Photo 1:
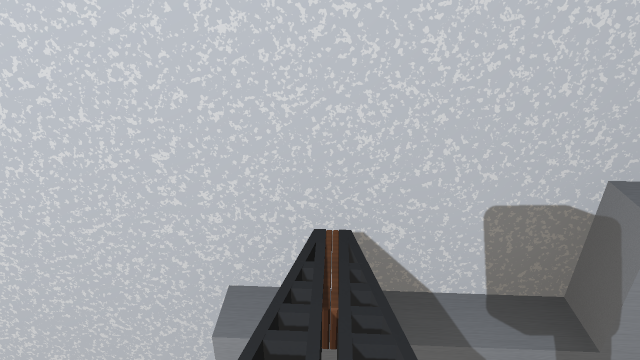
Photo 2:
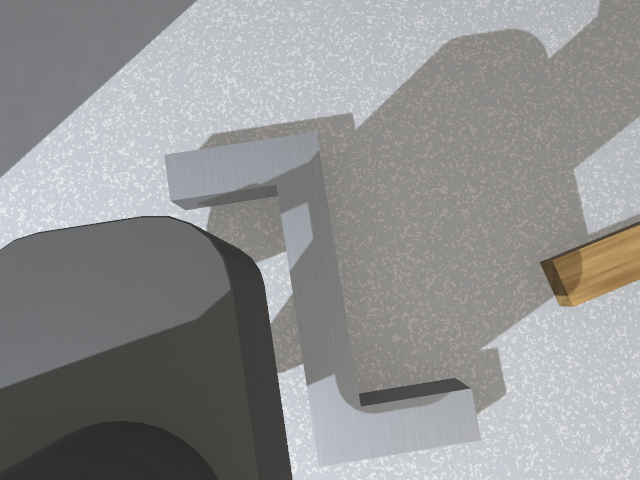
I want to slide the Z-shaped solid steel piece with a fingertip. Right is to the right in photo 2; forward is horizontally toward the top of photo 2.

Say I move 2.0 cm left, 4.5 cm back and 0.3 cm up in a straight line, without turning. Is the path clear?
Yes.
